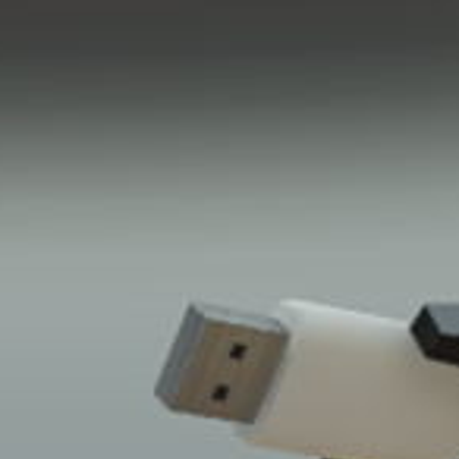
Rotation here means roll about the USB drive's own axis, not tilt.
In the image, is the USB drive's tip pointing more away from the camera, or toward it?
Toward

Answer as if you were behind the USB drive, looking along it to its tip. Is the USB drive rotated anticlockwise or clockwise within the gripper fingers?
Clockwise

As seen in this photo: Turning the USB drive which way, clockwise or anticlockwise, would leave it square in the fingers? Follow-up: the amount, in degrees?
Clockwise, 15°

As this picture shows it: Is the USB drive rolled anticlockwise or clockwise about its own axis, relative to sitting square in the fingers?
Anticlockwise
